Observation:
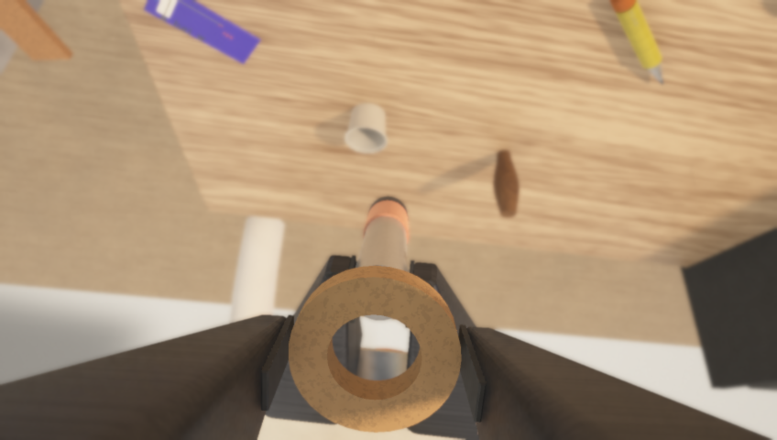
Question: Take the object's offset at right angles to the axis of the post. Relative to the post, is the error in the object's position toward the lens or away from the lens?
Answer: Away from the lens
